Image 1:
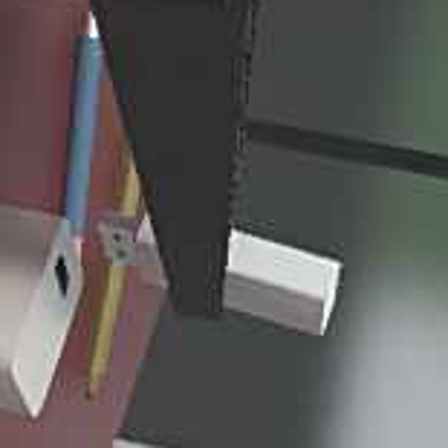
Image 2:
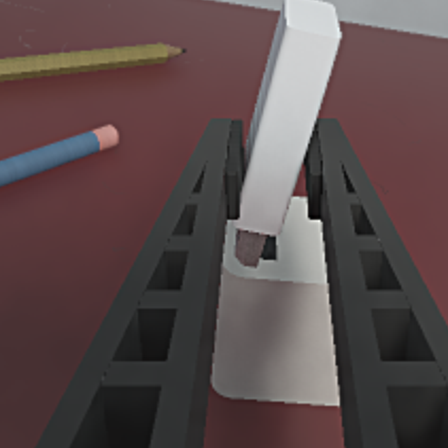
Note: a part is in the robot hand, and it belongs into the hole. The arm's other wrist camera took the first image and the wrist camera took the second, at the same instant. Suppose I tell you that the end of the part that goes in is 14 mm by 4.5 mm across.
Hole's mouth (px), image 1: (62, 275)
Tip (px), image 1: (105, 230)
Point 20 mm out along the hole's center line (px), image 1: (149, 294)
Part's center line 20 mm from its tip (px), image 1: (194, 258)
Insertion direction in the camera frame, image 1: [-0.98, -0.20, 0.09]
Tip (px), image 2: (246, 242)
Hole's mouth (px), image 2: (265, 239)
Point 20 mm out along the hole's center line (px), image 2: (275, 161)
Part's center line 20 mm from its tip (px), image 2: (270, 158)
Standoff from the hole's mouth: 10.2 mm
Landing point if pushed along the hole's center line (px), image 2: (242, 283)
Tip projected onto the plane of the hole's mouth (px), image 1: (58, 221)
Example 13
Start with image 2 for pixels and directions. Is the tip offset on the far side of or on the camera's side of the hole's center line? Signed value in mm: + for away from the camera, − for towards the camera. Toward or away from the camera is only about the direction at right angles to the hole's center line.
-15.9
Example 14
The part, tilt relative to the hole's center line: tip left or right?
Left
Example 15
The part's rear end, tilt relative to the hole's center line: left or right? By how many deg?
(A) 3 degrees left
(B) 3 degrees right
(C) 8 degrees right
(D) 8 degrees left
C
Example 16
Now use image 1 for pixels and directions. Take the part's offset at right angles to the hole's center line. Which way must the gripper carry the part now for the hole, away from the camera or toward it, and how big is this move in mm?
Away from the camera, 11.8 mm.
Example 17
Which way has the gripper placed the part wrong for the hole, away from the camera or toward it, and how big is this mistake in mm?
Toward the camera, 11.8 mm.
